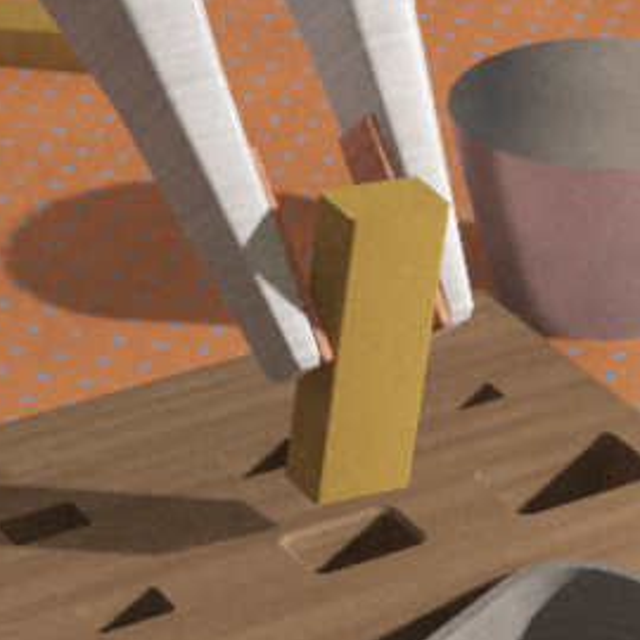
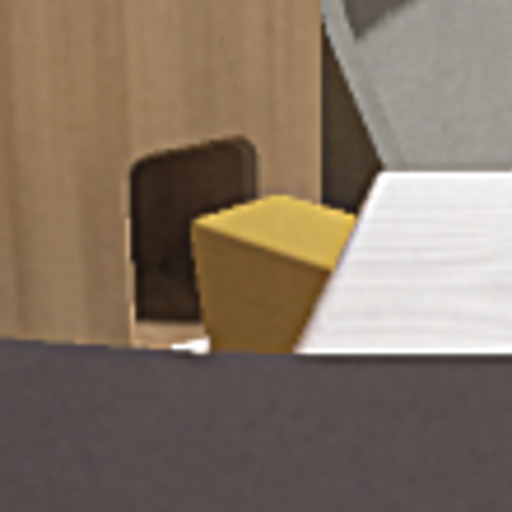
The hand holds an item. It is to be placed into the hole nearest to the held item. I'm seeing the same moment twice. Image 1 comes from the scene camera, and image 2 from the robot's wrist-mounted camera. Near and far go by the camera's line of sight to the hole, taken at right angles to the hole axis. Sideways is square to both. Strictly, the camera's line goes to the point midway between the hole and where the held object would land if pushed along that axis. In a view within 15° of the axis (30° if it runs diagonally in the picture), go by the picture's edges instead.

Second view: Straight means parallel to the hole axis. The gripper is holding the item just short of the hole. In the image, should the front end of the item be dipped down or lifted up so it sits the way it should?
up
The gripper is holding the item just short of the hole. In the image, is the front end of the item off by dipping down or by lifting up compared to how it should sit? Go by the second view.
down
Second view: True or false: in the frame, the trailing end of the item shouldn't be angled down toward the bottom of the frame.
False
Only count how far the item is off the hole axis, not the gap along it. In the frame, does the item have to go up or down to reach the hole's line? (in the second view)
It has to go up in the frame.
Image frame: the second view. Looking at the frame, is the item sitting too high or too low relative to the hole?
Too low
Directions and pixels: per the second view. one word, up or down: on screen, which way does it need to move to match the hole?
up
